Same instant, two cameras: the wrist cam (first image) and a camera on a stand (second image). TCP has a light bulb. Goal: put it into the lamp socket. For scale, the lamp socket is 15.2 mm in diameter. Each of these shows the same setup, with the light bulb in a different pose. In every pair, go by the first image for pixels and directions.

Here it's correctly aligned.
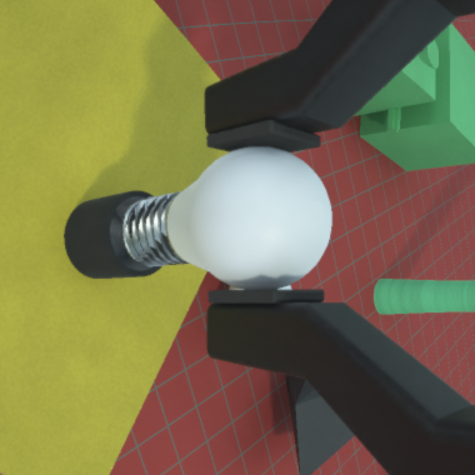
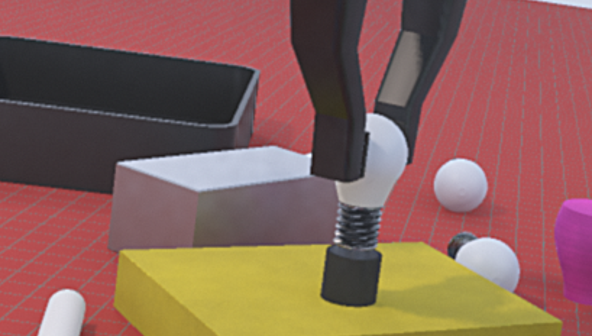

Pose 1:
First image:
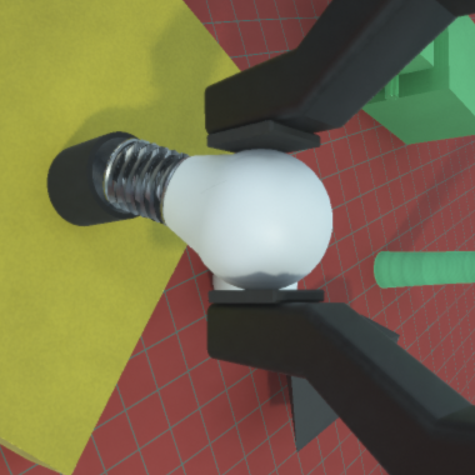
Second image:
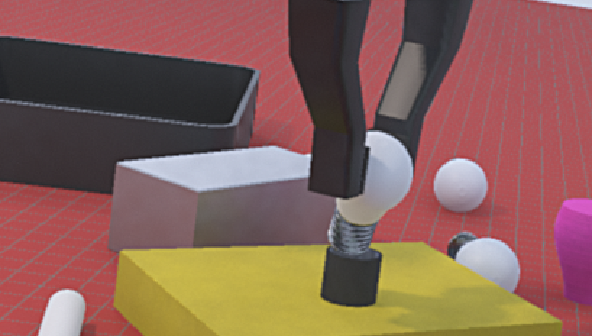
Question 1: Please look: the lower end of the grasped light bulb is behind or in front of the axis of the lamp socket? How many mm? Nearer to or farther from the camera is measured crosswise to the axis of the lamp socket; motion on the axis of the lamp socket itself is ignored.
2.4 mm in front
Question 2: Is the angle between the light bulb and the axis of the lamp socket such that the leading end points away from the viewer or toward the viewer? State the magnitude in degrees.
13° toward
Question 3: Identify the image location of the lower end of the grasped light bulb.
(124, 171)
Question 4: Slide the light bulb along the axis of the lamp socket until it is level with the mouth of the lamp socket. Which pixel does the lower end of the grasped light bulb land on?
(113, 174)
